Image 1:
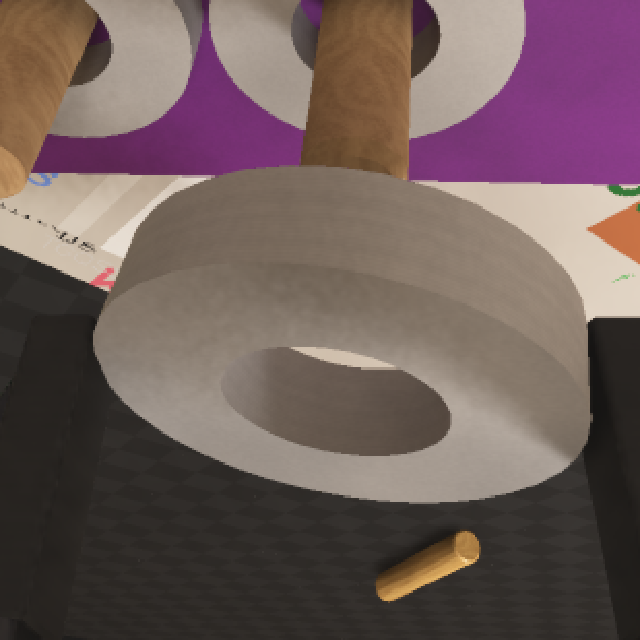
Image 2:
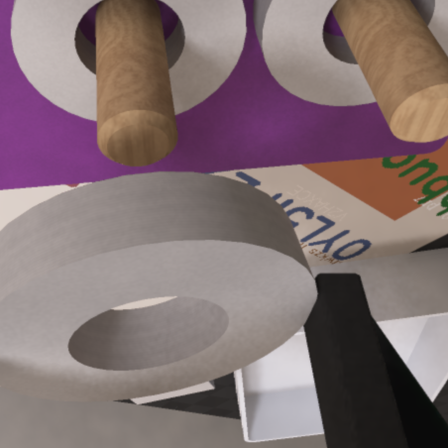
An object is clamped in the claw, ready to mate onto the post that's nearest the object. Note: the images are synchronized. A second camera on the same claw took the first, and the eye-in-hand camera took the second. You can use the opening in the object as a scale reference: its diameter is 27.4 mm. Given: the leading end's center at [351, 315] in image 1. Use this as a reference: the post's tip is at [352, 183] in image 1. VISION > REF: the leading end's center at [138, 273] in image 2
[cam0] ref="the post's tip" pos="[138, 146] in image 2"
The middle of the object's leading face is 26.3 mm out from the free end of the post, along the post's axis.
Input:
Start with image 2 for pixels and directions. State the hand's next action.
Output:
Swing the object's tail end 6 degrees left, pivoting on its leading end. Shift the object 6 mm towards the camera. Then slide it straight on.
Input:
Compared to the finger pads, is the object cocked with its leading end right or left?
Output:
Left
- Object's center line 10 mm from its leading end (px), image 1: [337, 388]
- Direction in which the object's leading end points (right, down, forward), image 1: [0.16, -0.73, 0.67]
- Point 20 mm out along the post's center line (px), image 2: [144, 226]
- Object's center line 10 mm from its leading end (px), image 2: [147, 324]
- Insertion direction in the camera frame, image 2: [-0.07, -0.74, 0.67]
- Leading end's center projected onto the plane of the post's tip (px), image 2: [131, 164]
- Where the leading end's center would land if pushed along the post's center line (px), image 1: [362, 160]
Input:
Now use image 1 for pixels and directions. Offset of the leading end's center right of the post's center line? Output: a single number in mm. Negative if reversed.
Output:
1
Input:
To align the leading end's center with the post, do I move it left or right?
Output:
Left
